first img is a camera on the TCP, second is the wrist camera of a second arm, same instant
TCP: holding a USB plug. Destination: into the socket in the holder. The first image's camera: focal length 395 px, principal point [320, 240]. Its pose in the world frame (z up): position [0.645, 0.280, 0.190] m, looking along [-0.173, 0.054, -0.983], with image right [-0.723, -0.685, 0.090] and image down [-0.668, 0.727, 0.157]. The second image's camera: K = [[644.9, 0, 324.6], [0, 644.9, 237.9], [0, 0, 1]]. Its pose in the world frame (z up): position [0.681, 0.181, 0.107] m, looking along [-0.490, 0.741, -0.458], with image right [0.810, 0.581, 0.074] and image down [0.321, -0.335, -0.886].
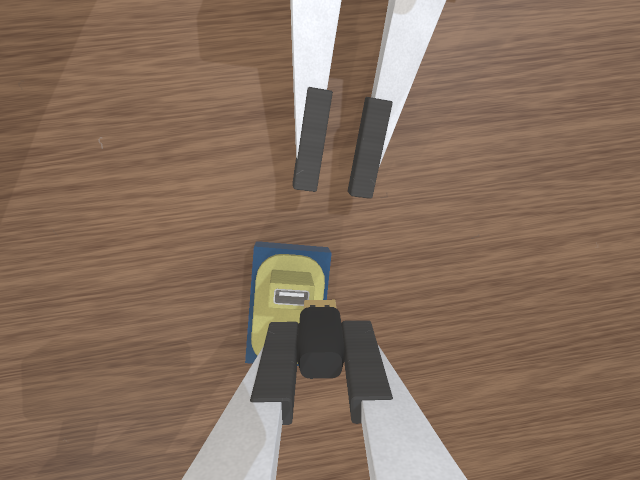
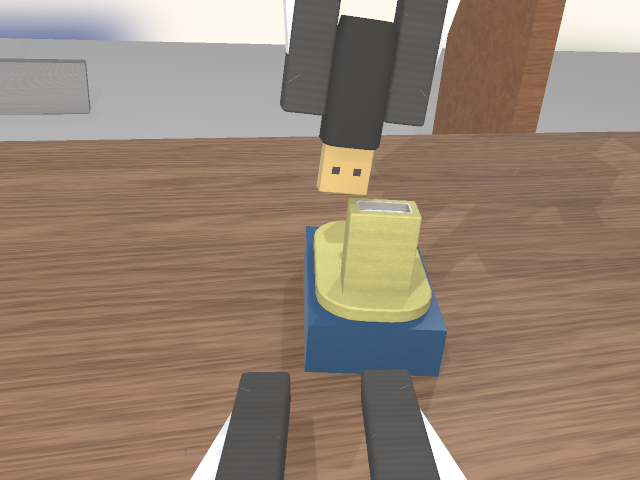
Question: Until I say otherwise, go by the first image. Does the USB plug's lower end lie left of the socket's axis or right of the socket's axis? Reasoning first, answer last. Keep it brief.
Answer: Tip at [319, 305], socket at [291, 297]
Gap along the axis ≈ 3.1 mm
Pushed straight in, it lands at [319, 302]
Its miss has a component of 26.4 px right
Scale that way ≈ 2.57 px/mm
Offset = 26.4 / 2.57 = 10.3 mm
Answer: right

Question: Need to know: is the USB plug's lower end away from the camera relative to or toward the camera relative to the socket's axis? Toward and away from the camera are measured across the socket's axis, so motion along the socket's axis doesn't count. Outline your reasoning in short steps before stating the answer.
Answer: The first image: tip at [319, 305], socket at [291, 297]
The second image: tip at [341, 191], socket at [384, 207]
Let g be the gap along the axis, d the offset away from the first image's camera, and s the offset to the right in the first image
s ≈ 10.3 mm
In the first image it looks 3.7 mm out along the axis: 0.3 g + 0.95 d - 0.11 s = 3.7
In the second image it looks 2.6 mm out along the axis: 0.91 g + 0.37 d - 0.17 s = 2.6
Solving: g = 3.1 mm, d = 4.1 mm
Answer: away

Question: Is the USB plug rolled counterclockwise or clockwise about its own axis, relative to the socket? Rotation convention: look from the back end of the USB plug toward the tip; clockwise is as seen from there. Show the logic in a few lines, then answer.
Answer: Across its tip, its midline runs from [304, 305] to [335, 304]
Matched to the socket, that would run from [304, 303] to [335, 306]
So it's rolled about 7° counterclockwise
Answer: counterclockwise

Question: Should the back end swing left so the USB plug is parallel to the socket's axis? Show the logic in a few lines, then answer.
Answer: Tip at [319, 305]
30 mm back along its center line: [320, 345]
If it were straight, that would be at [328, 336]
The difference has a component of 9.4 px left
At about 3.23 px/mm, that's 9.4 / 3.23 = 2.9 mm
Its back end leans asin(2.9 / 30) = 6° that way, so its tip points right
Answer: no

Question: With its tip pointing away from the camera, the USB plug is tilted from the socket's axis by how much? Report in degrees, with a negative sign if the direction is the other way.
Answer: -5

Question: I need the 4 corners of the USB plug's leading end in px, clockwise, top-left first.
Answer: [304, 299], [335, 299], [335, 310], [304, 310]

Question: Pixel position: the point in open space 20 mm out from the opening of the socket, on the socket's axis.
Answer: [292, 315]

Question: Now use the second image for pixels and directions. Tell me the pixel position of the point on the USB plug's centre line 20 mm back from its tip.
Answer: [353, 110]

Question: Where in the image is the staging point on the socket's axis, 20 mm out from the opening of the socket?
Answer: [394, 130]

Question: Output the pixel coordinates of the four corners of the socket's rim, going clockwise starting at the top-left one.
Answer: [358, 201], [407, 204], [410, 212], [359, 210]

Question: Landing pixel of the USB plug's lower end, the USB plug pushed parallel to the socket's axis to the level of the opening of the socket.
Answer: [340, 202]
